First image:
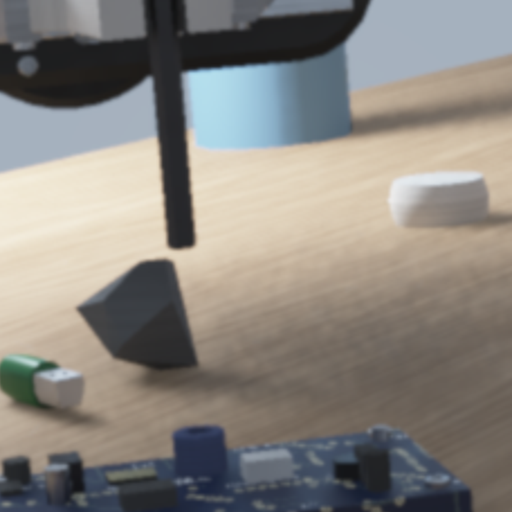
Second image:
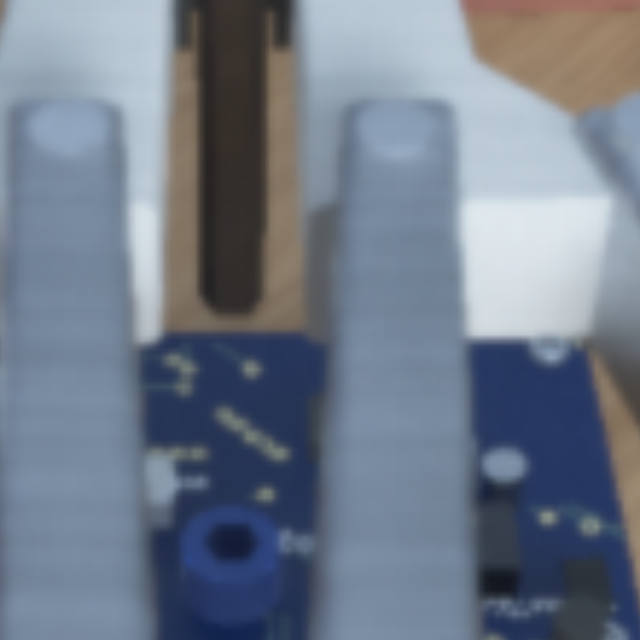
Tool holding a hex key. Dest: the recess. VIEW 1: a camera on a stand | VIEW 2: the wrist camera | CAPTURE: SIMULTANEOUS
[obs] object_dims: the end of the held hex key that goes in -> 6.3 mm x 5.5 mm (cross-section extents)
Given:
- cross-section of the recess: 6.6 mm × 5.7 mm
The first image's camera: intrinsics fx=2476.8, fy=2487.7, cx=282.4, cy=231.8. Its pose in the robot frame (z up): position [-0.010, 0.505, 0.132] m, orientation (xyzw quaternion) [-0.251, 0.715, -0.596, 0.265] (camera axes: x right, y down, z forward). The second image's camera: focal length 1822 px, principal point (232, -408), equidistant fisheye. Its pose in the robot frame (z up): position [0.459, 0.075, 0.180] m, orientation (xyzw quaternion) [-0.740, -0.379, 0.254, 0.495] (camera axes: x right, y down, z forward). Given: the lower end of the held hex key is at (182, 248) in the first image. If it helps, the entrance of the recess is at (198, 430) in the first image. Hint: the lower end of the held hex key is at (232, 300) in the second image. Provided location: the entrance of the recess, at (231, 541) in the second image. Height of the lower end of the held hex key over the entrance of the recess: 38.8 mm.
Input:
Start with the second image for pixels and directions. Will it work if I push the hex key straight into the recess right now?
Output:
Yes. It's lined up and straight, so slide it straight in.
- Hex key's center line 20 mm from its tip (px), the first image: (173, 152)
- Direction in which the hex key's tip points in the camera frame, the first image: [0.08, 0.99, 0.15]
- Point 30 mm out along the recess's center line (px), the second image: (231, 361)
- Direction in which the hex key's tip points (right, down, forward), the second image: [0.00, 0.93, 0.38]
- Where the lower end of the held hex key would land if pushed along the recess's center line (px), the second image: (232, 541)
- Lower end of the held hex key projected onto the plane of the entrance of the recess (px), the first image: (197, 430)
